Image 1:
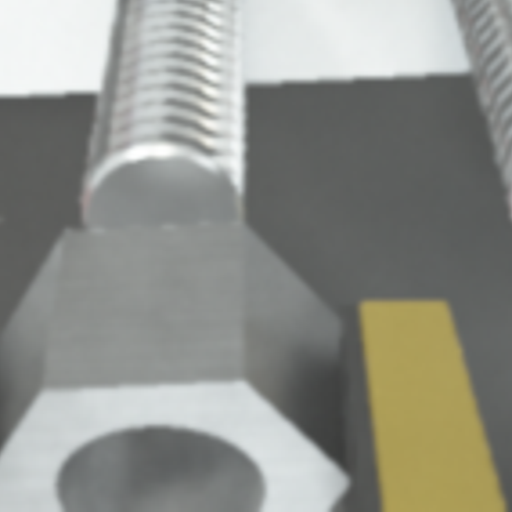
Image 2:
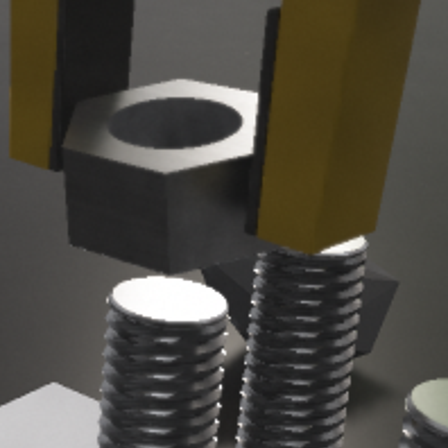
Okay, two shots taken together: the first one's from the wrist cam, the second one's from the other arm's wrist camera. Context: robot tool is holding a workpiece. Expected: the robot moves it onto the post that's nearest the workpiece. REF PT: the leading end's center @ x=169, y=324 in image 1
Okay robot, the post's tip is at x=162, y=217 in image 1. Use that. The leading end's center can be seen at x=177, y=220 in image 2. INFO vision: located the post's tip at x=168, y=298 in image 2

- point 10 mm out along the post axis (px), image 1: x=156, y=300
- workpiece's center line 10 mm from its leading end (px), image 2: x=175, y=148
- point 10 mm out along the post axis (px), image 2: x=175, y=226
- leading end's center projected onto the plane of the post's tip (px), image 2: x=170, y=303
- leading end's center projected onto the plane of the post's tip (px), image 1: x=175, y=228
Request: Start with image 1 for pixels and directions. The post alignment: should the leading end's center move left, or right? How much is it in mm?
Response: left, 1.3 mm
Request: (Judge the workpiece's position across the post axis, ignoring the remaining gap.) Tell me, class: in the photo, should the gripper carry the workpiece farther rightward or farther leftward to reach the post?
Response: It should carry it farther leftward.
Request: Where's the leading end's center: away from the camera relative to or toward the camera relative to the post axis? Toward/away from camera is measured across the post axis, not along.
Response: away
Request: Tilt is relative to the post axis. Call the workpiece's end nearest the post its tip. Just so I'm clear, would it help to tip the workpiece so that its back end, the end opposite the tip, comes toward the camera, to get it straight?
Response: Yes
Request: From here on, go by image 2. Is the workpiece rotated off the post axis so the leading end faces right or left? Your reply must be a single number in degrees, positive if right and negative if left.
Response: 6
